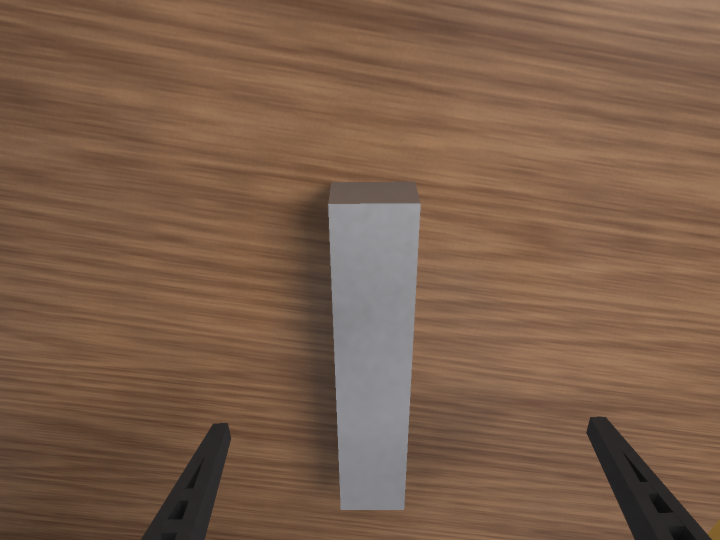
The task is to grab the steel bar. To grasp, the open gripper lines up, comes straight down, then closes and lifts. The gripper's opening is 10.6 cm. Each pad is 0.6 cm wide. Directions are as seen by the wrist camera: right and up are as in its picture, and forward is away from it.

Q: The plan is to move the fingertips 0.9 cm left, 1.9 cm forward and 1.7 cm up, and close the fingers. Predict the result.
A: It's held firmly, and lifts cleanly.
